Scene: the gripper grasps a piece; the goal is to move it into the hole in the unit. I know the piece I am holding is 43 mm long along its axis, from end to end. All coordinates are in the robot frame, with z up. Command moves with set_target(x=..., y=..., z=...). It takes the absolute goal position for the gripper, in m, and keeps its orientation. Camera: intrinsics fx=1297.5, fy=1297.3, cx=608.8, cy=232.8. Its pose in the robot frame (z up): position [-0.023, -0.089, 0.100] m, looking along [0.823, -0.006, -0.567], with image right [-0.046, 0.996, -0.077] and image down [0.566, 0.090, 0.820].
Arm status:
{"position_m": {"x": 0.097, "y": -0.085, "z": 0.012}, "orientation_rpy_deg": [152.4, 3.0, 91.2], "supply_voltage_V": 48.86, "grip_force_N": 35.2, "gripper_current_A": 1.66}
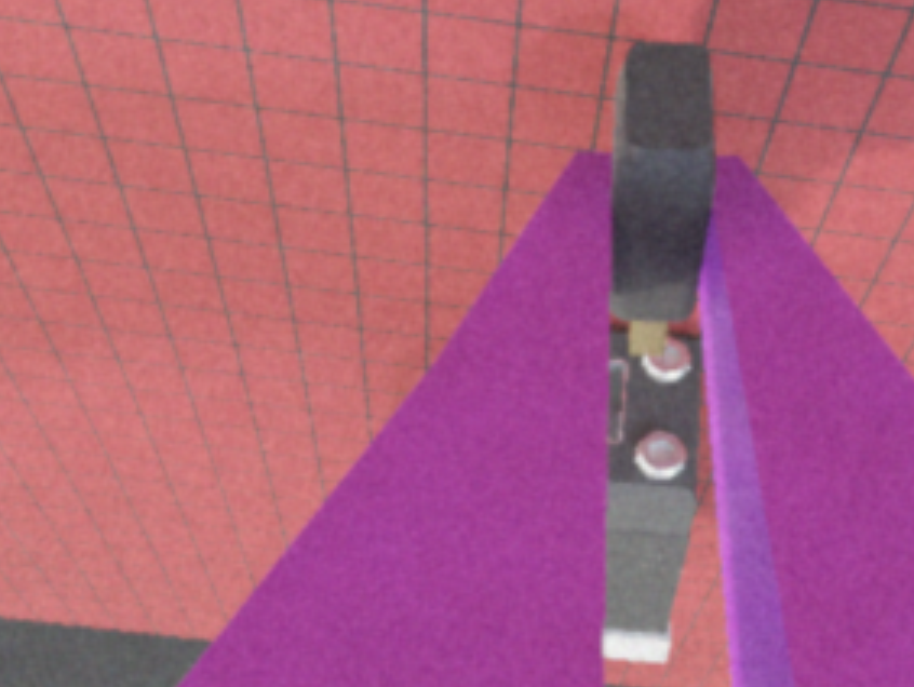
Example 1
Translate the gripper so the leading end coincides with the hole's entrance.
set_target(x=0.125, y=-0.089, z=0.010)
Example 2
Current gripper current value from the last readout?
1.66 A
